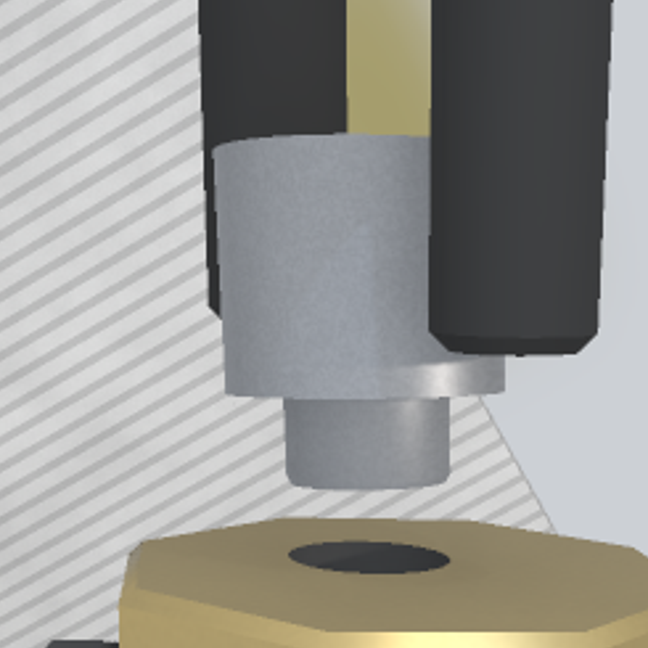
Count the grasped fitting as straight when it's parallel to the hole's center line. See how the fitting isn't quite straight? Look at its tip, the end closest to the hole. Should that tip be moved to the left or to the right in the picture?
Left
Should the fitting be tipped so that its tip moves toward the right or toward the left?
Its tip should move toward the left.
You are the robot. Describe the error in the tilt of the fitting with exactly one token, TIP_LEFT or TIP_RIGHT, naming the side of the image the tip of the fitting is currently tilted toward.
TIP_RIGHT
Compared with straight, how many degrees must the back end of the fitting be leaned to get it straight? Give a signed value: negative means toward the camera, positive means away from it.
-2.4°
